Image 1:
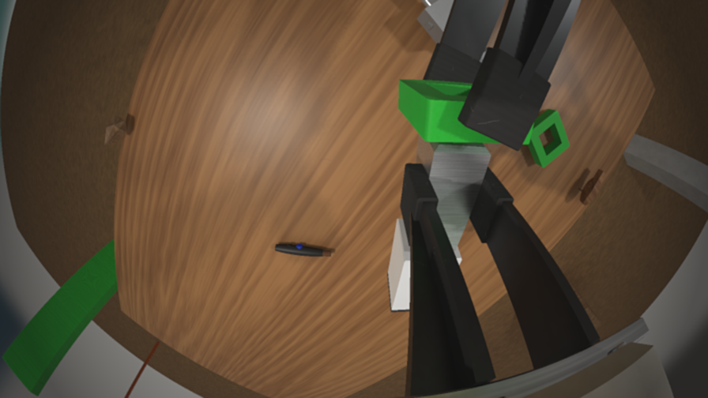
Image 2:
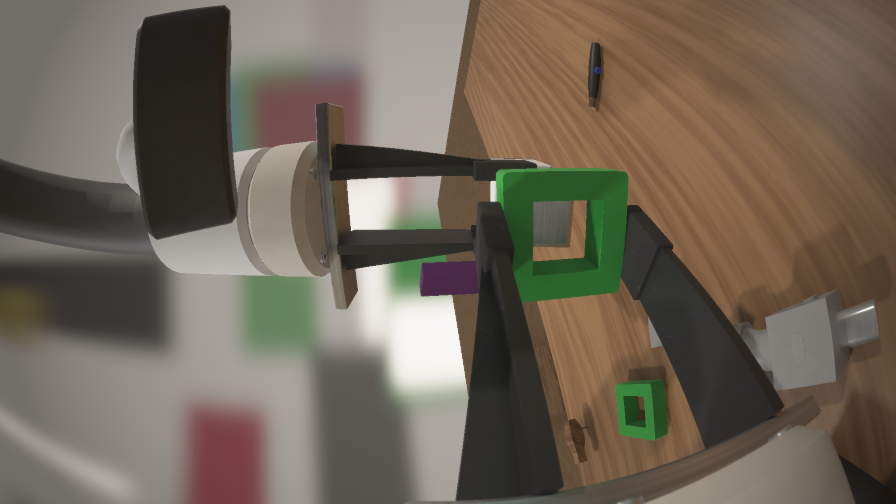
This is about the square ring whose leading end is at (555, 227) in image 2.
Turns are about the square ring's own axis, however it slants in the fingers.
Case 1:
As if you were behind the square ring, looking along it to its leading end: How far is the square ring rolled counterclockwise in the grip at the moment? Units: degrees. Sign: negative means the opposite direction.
3
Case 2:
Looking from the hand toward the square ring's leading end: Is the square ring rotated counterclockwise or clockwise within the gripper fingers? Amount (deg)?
Counterclockwise, 3°
